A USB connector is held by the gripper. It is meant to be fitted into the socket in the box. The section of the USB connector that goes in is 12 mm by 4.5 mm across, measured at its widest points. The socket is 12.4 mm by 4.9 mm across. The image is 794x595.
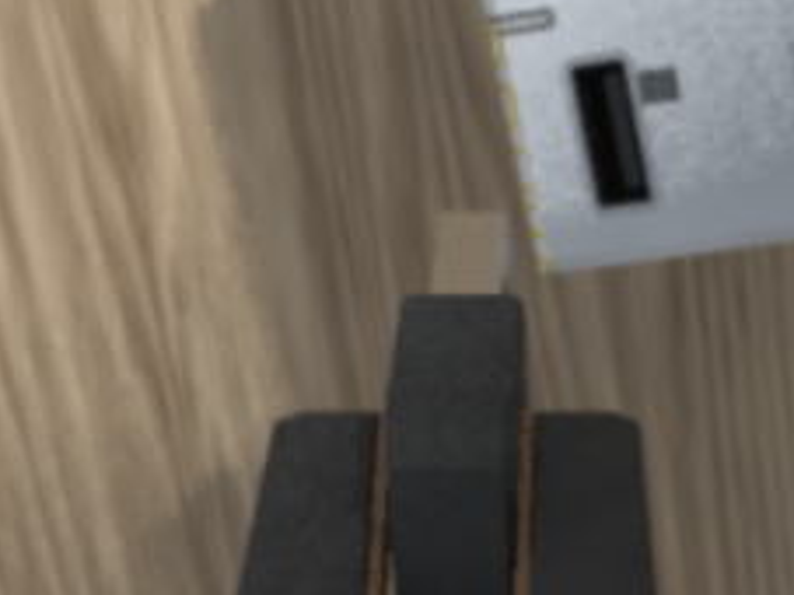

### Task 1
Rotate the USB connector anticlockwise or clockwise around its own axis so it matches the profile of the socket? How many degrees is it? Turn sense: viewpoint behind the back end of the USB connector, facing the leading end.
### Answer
anticlockwise, 14°

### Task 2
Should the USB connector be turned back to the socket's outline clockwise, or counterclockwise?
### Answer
counterclockwise

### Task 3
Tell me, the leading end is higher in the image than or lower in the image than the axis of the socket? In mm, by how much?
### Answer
lower, 2.2 mm

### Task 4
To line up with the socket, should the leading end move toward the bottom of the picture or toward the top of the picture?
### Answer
up

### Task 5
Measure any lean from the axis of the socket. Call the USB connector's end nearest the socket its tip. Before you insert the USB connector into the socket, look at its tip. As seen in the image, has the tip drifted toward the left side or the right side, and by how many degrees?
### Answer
The left side, 14 degrees

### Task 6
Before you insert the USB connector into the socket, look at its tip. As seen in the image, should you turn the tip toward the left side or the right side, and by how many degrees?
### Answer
The right side, 14 degrees

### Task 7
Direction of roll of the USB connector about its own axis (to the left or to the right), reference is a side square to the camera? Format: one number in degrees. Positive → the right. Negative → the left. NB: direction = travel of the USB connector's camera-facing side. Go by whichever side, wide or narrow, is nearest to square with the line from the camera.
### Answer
-7

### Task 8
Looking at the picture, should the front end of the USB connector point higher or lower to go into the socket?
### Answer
lower

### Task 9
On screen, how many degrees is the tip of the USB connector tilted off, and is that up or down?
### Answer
16°, up

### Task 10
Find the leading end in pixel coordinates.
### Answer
x=477, y=284

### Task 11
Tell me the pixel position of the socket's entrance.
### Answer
x=610, y=134

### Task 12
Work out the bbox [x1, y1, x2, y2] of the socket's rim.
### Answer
[568, 57, 653, 209]

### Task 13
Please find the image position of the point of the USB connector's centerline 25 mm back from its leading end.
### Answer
x=453, y=507

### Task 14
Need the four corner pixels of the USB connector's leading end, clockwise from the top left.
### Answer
x=440, y=209, x=507, y=209, x=512, y=356, x=448, y=356

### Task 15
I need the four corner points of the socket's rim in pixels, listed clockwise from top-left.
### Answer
x=568, y=66, x=624, y=57, x=653, y=201, x=598, y=209

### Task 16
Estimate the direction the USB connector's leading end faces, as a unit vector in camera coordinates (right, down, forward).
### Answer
[0.00, -0.56, 0.83]

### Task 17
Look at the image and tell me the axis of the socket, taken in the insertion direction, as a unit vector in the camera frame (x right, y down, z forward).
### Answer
[0.25, -0.30, 0.92]

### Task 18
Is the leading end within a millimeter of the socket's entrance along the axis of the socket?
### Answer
no

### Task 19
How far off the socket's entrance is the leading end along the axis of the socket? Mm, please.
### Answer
38.3 mm

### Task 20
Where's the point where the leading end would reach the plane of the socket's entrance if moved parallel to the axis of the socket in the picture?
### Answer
x=617, y=160
